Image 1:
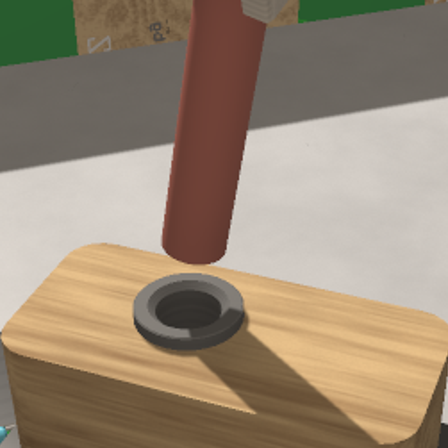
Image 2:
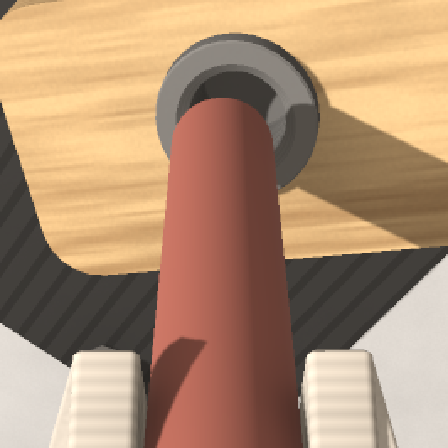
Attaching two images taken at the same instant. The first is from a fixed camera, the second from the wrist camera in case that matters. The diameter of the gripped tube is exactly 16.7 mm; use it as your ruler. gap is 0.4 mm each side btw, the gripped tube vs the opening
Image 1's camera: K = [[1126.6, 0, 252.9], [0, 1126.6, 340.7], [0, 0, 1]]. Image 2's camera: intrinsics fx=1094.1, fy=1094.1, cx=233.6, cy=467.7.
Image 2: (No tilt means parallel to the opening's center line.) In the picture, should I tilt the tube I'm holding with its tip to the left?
No
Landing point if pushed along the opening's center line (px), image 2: [237, 107]
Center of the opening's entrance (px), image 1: [188, 303]
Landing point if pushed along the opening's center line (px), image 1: [195, 298]
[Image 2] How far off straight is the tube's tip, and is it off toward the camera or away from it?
6°, away from the camera
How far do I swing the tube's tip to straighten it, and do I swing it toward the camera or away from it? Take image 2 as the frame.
6°, toward the camera
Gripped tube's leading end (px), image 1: [193, 245]
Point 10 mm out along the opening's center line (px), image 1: [186, 272]
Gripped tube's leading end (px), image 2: [222, 148]
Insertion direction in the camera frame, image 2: [0.15, -0.65, 0.75]
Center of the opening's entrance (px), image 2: [235, 124]
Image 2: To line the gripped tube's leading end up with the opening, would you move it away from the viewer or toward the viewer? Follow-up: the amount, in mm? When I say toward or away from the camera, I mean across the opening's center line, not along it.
Away, 3.1 mm
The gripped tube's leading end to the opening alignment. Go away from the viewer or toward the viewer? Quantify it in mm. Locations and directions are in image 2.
Away, 3.1 mm
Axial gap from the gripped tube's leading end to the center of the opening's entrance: 16.8 mm
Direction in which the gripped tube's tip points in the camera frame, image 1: [-0.16, 0.75, 0.64]
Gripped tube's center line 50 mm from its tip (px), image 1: [221, 67]
